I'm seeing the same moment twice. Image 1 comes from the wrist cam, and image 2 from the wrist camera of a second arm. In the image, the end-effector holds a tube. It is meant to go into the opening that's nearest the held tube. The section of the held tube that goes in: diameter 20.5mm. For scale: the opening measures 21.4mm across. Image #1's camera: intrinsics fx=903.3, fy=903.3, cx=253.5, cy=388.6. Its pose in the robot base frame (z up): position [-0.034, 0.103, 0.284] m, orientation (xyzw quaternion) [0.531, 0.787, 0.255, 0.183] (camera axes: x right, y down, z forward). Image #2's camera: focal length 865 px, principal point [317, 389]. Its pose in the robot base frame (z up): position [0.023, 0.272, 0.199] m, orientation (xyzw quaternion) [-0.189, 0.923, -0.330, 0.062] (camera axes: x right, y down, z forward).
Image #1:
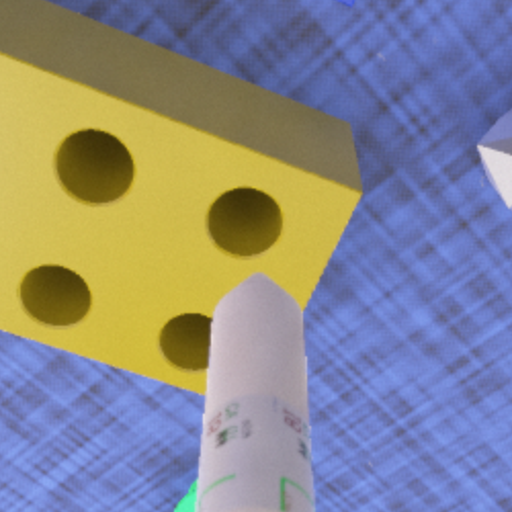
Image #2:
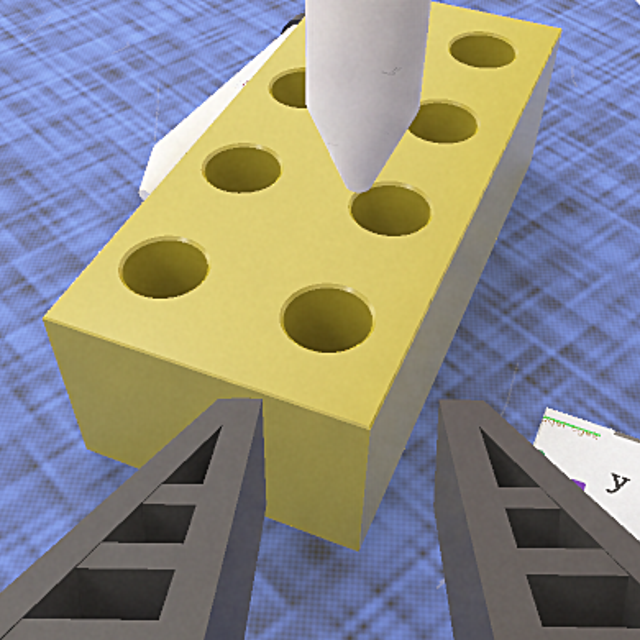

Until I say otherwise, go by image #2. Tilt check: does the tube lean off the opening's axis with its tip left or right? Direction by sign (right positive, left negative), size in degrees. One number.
0
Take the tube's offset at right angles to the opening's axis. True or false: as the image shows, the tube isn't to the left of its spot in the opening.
True
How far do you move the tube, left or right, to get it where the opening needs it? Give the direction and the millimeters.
5.4 mm left
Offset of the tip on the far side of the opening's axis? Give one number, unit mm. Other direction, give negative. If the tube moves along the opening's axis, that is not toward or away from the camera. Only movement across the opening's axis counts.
-4.2
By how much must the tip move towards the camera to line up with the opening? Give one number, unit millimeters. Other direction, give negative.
-4.2
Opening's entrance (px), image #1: [245, 223]
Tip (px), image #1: [258, 281]
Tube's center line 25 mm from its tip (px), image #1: [257, 339]
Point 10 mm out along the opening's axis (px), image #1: [244, 240]
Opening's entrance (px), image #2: [327, 316]
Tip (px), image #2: [358, 184]
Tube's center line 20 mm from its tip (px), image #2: [363, 93]
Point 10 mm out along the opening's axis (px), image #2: [328, 286]
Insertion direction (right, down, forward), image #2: [-0.01, 0.63, 0.77]
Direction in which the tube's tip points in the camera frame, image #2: [-0.01, 0.63, 0.78]
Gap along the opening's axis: 42.0 mm
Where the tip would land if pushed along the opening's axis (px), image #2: [350, 330]
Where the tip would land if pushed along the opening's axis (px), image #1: [260, 206]
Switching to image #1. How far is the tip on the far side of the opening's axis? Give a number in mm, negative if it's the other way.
-5.4
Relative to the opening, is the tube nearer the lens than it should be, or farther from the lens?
Nearer
